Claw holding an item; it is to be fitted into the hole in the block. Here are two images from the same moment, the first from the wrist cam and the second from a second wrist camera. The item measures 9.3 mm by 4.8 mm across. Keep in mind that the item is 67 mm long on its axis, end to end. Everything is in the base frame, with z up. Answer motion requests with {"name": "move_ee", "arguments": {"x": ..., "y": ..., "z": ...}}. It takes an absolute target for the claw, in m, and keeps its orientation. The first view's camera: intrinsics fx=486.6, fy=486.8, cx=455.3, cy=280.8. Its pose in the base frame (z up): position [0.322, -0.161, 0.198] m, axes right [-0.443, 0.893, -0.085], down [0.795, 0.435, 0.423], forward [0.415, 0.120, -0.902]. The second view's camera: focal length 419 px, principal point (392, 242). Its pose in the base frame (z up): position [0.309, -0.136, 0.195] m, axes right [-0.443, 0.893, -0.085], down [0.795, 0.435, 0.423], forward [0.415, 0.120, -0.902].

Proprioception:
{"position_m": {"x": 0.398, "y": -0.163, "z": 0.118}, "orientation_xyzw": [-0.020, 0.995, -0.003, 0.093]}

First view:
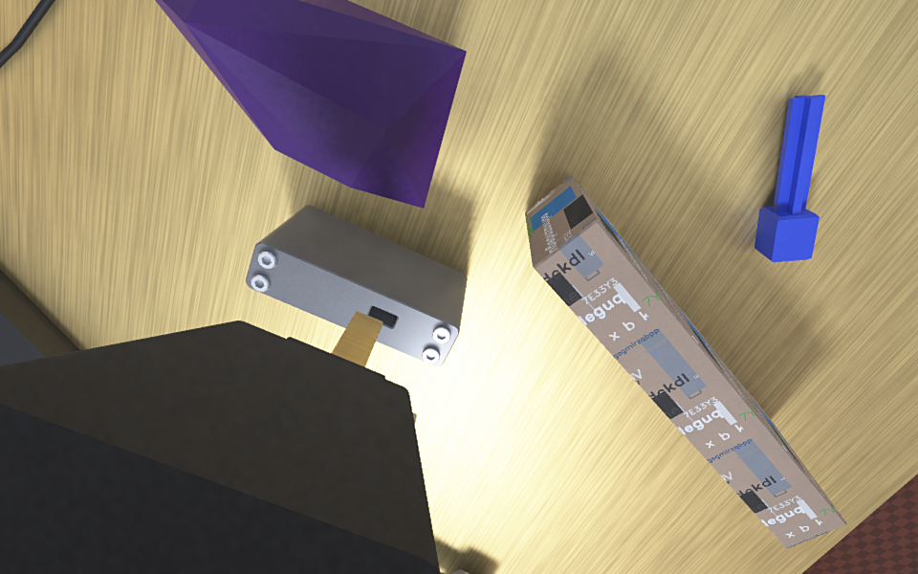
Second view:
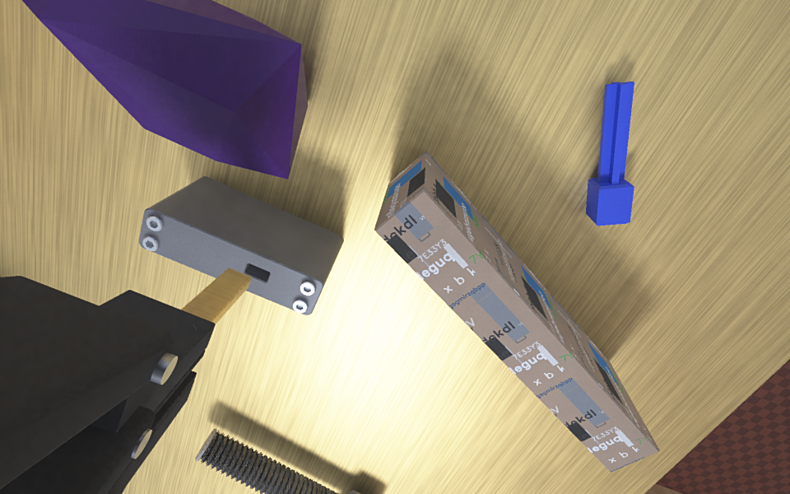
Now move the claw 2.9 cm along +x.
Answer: {"name": "move_ee", "arguments": {"x": 0.427, "y": -0.163, "z": 0.118}}

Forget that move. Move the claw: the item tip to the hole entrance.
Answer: {"name": "move_ee", "arguments": {"x": 0.401, "y": -0.159, "z": 0.107}}
